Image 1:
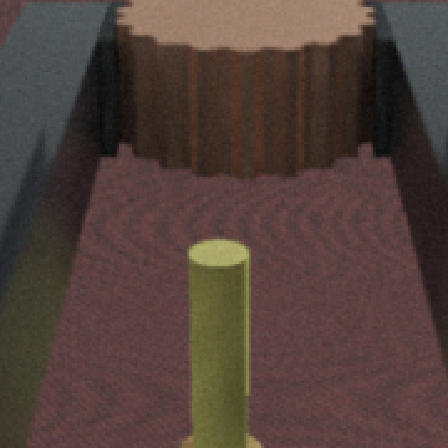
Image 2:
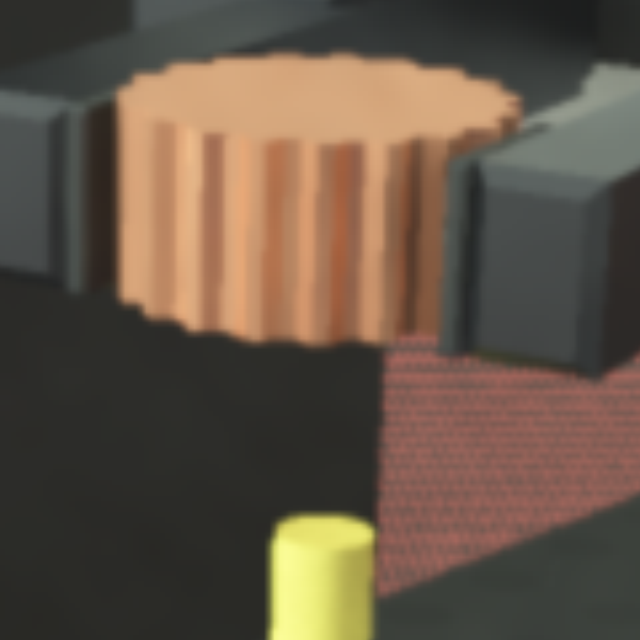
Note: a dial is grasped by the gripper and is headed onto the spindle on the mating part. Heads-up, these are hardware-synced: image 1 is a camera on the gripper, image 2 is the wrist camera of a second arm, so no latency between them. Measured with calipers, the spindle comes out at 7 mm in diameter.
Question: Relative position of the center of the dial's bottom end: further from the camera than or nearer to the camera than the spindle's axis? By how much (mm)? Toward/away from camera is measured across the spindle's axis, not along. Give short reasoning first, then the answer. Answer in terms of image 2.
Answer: Image 2: leading end at (314, 288), spindle at (325, 532)
Image 1: leading end at (245, 131), spindle at (218, 253)
Let g be the gap along the axis, d the offset away from image 2's camera, and s the offset to the right in image 2
s ≈ -1.4 mm
In image 2 it looks 17.1 mm out along the axis: 0.95 g + 0.33 d = 17.1
In image 1 it looks 13.4 mm out along the axis: 0.89 g - 0.4 d - 0.19 s = 13.4
Solving: g = 16.6 mm, d = 4.1 mm
Final answer: Further, 4.1 mm

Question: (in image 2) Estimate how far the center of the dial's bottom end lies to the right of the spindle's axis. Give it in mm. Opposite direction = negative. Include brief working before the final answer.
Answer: Leading end at (314, 288), spindle at (325, 532)
Gap along the axis ≈ 16.6 mm
Pushed straight on, it lands at (306, 512)
Its miss has a component of 19.2 px to the left
Scale that way ≈ 13.94 px/mm
Offset = 19.2 / 13.94 = 1.4 mm
Final answer: -1.4

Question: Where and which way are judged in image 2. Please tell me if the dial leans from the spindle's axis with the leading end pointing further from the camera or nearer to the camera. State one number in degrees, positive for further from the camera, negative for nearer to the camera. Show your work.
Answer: If it were straight, the dial would be seen about 75° from end-on
It's seen about 75° from end-on
Its back end leans 75 - 75 = 0°
Final answer: 0

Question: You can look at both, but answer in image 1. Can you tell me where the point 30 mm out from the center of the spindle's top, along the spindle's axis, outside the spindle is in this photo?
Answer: (216, 6)

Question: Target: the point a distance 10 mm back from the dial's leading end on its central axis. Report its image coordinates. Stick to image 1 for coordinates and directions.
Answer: (245, 44)

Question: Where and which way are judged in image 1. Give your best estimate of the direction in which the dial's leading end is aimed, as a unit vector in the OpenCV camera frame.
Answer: [0.00, 0.97, 0.23]

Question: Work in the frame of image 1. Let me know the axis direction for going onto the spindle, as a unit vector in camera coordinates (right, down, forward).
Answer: [0.00, 0.97, 0.24]

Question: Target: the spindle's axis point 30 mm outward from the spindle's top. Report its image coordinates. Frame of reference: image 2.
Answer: (340, 112)

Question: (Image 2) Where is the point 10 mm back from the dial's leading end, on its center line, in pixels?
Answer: (318, 147)

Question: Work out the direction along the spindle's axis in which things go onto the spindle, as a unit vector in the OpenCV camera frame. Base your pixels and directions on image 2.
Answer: [-0.03, 0.92, 0.40]

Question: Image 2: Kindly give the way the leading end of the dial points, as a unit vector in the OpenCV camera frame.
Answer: [-0.03, 0.91, 0.41]

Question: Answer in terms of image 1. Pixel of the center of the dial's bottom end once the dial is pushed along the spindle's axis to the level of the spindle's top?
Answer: (245, 265)

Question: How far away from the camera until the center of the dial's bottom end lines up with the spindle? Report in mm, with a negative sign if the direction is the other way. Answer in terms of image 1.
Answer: 3.2
